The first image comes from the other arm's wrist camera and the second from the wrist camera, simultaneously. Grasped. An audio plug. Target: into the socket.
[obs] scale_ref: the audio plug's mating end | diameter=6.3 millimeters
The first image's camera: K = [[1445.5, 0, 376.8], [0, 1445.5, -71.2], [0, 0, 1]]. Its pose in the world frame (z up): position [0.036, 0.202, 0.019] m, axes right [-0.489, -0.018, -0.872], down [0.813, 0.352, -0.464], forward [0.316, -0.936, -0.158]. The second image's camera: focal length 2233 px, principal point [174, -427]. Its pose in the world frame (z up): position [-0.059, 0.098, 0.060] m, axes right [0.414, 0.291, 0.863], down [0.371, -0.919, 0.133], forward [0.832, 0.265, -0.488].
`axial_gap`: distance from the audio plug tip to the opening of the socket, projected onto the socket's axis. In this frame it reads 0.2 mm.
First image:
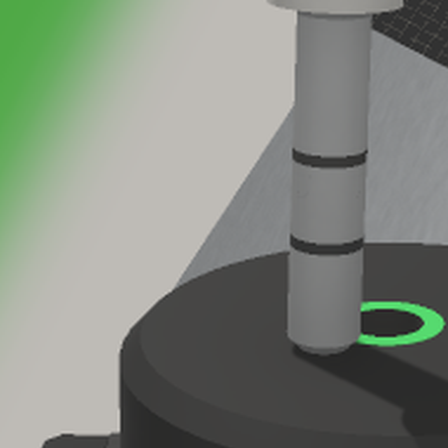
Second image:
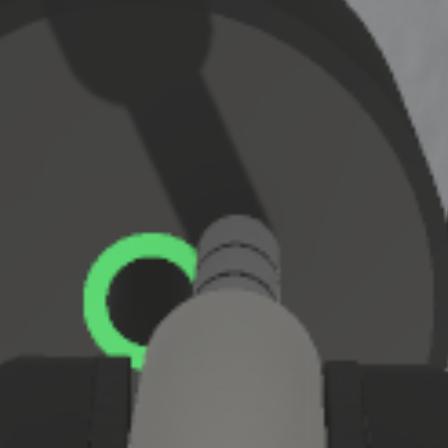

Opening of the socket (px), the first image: [385, 322]
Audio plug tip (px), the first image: [323, 344]
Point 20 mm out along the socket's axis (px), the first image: [386, 105]
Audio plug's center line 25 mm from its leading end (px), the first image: [332, 60]
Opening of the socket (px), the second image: [151, 301]
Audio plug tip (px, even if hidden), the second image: [238, 253]
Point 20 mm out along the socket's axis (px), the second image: [143, 392]
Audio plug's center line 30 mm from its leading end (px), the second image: [231, 380]
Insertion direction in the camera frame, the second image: [0.02, 0.01, 1.00]
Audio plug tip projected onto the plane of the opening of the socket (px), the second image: [238, 252]
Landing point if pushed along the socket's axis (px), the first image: [323, 346]

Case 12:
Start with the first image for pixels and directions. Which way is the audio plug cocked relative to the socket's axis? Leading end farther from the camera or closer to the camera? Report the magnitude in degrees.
Farther, 1°

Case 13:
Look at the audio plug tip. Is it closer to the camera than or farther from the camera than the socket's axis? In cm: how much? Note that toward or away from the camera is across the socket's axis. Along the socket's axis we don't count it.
Closer, 0.55 cm

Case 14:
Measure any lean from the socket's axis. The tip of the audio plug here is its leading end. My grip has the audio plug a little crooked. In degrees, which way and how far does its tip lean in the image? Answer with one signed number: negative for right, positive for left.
2°

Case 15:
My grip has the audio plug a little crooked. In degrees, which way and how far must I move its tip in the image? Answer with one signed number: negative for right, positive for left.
-2°
